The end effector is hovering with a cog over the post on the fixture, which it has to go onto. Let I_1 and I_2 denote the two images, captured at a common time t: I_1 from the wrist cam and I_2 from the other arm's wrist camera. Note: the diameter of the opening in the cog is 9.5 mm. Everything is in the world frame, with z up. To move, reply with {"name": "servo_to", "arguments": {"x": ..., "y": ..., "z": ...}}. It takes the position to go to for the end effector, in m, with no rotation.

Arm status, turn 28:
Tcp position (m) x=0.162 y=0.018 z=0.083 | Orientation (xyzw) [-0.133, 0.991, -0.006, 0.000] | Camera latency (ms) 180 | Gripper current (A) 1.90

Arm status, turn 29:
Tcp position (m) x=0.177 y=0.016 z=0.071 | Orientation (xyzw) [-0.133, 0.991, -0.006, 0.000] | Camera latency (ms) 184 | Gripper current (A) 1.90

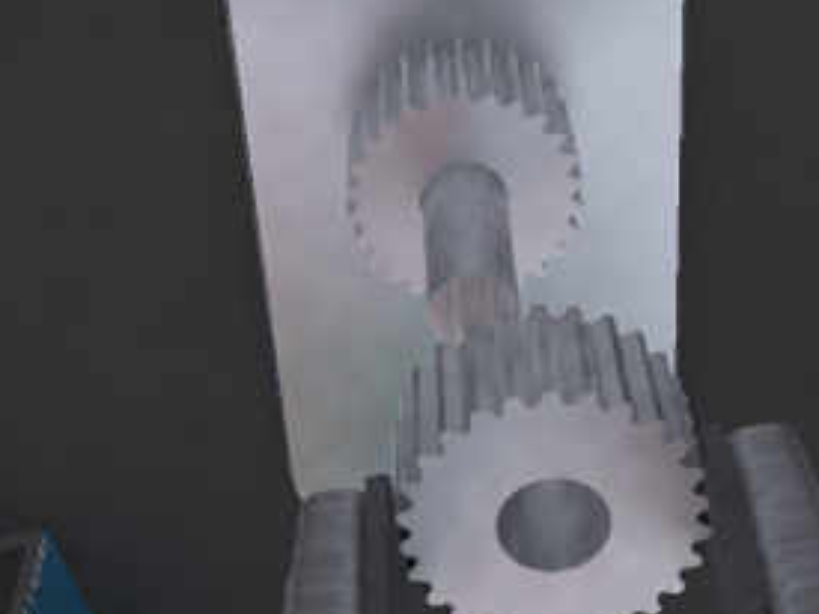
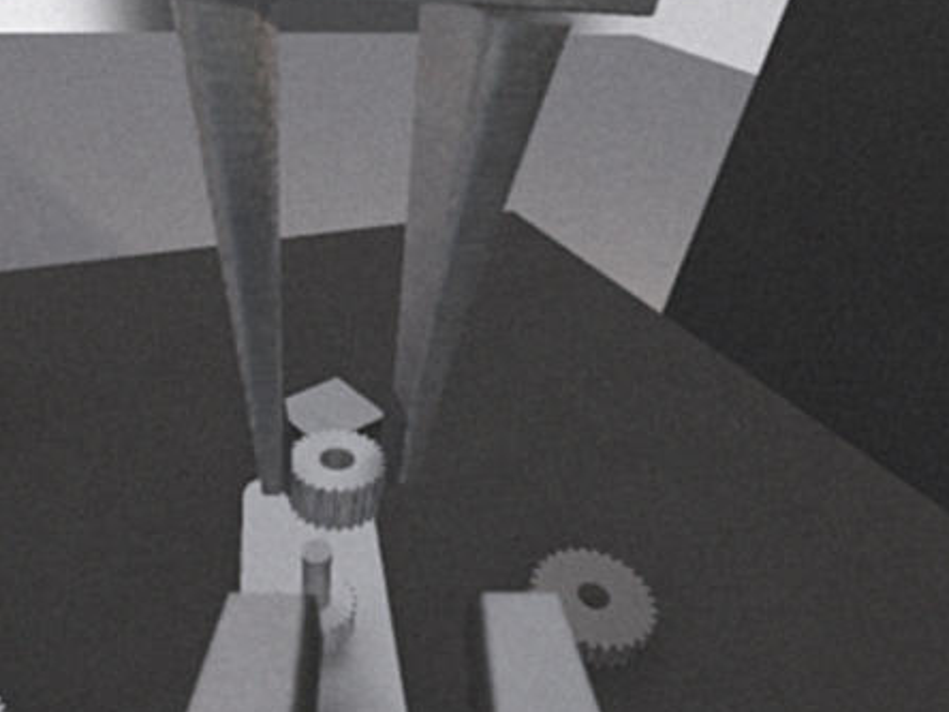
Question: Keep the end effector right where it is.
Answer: {"name": "servo_to", "arguments": {"x": 0.177, "y": 0.016, "z": 0.071}}
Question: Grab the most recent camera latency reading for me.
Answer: 184 ms
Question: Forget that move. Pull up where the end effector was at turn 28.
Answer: x=0.162 y=0.018 z=0.083
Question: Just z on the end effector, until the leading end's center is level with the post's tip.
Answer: {"name": "servo_to", "arguments": {"x": 0.177, "y": 0.016, "z": 0.050}}
